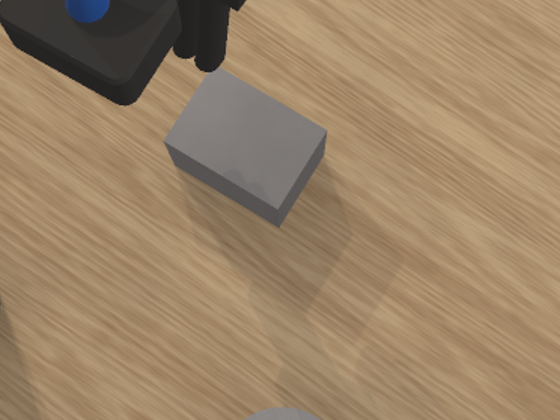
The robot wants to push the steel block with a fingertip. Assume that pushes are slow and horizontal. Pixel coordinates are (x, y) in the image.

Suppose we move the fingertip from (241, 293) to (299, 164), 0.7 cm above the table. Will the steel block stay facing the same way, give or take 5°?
No
